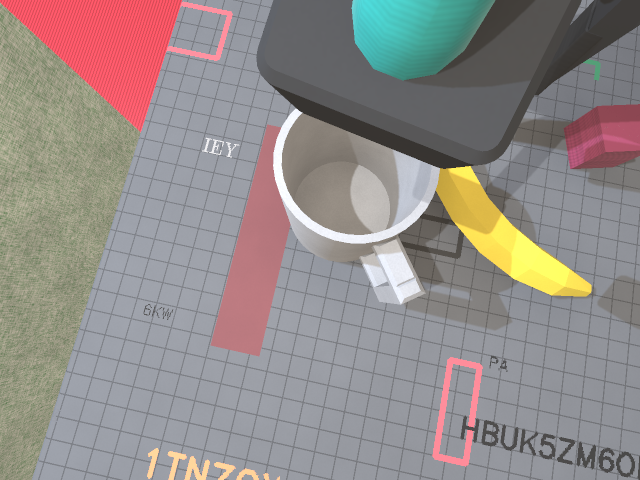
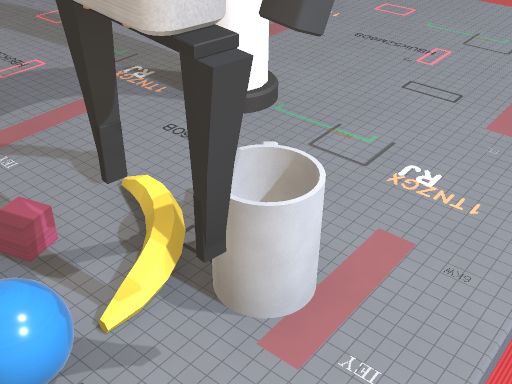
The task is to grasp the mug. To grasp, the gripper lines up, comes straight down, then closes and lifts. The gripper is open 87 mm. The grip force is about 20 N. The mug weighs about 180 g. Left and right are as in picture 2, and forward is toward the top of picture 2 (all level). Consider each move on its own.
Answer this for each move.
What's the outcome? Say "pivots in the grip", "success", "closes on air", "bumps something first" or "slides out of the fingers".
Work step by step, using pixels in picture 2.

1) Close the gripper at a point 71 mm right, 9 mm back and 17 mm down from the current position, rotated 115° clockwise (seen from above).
Open fingertips: (210, 261) and (359, 235)
Their height above the table: 64 mm
Way in: clear.
Between the pads: nothing. They close 5 mm to the side of it.
Answer: closes on air

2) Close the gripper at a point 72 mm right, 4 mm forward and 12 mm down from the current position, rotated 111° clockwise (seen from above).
Open fingertips: (214, 242) and (356, 212)
Their height above the table: 68 mm
Way in: clear.
The fingers overlap it by 17 mm from their tips.
They meet a corner or a slope.
That's too steep for friction to hold.
Answer: slides out of the fingers

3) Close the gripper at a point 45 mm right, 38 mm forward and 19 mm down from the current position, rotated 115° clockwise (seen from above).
Open fingertips: (172, 213) and (308, 193)
Their height above the table: 61 mm
Way in: a finger hits the mug at (316, 159).
Answer: bumps something first
